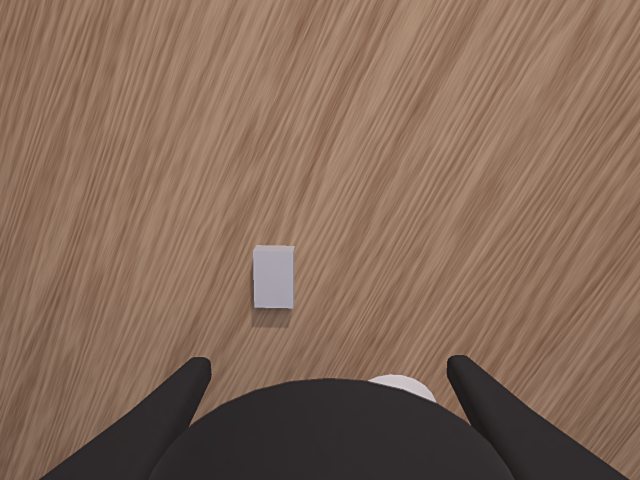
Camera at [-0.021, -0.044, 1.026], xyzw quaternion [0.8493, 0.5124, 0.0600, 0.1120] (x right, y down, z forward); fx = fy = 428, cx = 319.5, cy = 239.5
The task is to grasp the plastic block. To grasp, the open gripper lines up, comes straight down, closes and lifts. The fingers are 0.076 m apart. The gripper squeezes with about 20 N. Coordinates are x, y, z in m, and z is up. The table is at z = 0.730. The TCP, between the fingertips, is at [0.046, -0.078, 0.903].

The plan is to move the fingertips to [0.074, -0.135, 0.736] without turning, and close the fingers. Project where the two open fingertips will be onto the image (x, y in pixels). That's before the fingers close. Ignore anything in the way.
[223, 307] and [326, 306]

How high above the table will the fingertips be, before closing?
0.006 m

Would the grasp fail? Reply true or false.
true
